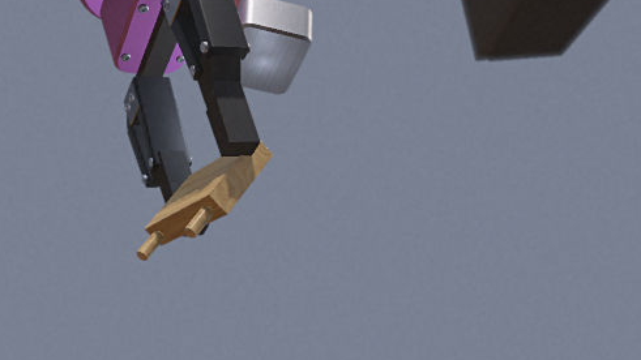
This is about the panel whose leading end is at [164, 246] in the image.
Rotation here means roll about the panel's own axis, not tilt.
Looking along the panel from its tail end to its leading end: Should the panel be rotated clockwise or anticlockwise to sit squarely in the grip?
Clockwise
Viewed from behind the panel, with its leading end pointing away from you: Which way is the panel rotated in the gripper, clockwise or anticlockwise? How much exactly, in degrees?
Anticlockwise, 18.9°
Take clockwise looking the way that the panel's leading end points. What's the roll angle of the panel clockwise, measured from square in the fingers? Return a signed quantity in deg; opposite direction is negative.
-18.9
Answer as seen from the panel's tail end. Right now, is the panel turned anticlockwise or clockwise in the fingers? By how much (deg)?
Anticlockwise, 18.9°
